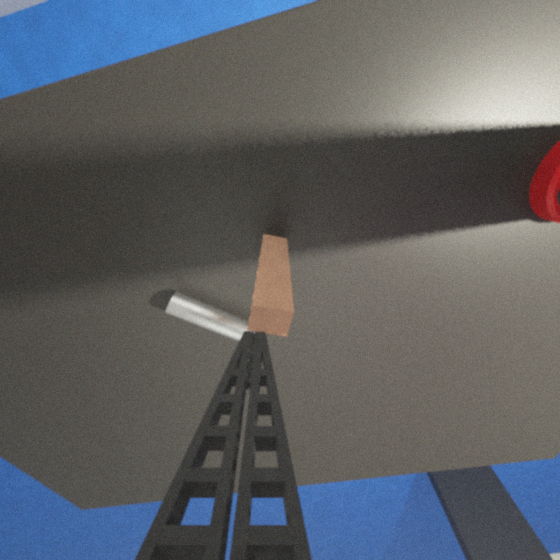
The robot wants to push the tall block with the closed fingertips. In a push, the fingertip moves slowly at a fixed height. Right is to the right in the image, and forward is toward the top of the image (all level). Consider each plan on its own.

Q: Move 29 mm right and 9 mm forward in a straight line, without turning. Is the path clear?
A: Yes

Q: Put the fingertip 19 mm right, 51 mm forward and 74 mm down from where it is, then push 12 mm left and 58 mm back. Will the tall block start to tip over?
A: Yes.

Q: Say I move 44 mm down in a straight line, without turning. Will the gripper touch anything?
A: Yes
